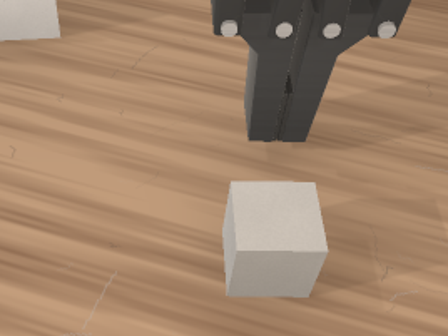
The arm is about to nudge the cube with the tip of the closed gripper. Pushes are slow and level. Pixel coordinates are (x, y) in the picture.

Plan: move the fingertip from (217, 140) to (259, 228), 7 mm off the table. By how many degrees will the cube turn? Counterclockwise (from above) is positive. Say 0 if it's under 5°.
0
